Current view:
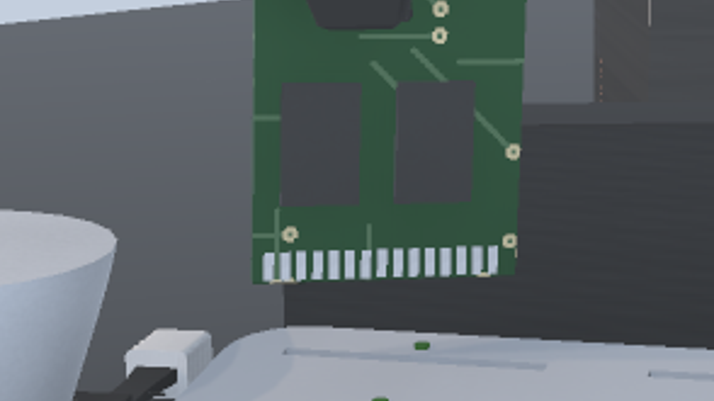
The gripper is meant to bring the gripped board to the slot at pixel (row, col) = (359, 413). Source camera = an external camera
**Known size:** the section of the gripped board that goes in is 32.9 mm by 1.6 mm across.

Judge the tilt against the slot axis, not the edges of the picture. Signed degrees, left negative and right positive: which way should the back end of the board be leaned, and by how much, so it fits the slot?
-5°
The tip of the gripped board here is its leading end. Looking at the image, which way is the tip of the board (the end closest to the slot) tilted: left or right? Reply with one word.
left
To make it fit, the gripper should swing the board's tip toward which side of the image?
Right
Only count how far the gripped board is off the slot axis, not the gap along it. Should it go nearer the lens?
Yes
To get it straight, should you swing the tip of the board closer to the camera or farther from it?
farther
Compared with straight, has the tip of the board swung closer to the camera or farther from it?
closer
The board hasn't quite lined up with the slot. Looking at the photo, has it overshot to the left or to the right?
It has overshot to the left.
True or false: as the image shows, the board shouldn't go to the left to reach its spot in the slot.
True
